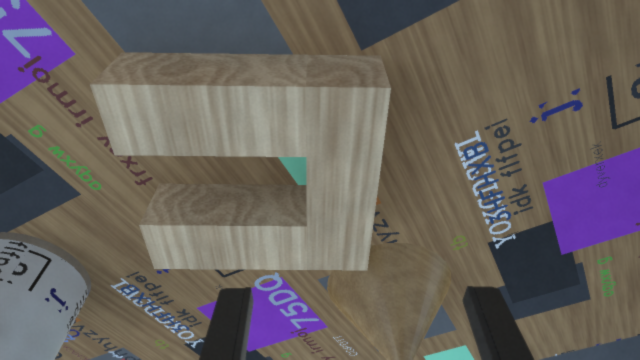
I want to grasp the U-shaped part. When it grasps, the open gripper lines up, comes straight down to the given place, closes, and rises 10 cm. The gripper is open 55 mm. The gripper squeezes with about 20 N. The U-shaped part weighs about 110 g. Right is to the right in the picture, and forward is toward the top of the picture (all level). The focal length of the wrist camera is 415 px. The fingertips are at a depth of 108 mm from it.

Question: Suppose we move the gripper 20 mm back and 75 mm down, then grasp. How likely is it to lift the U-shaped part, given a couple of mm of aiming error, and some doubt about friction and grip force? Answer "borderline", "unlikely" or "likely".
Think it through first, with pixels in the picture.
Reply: Open fingertips: (279, 177) and (406, 176)
Their height above the table: 12 mm
Way in: clear.
The fingers overlap it by 16 mm from their tips.
Width at the pads: 27 mm
Once gripped, the pads press on it head-on.
Weight: about 110 g
Center of mass: (269, 172), 32 mm horizontally from the middle of where it's gripped
The pads can hold that.
Answer: likely

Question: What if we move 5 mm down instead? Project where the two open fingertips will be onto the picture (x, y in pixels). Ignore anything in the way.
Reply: (254, 279) and (459, 278)
